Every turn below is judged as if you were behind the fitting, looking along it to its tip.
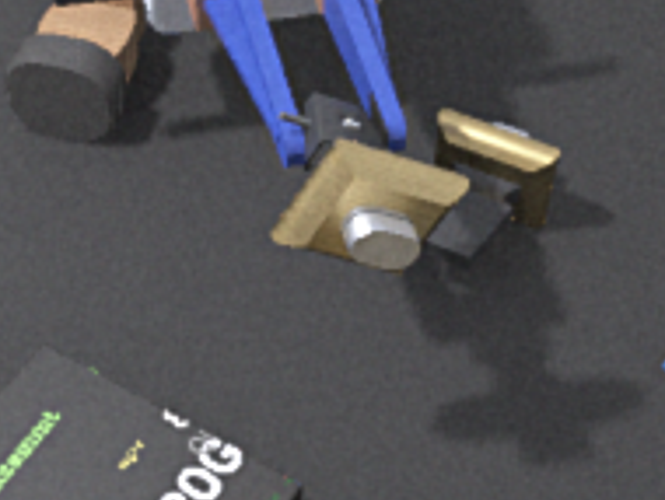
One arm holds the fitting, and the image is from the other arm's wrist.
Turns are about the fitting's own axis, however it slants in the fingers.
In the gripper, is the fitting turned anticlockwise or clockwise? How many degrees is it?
30° anticlockwise
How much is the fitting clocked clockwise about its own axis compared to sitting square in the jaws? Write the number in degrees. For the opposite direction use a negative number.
-30
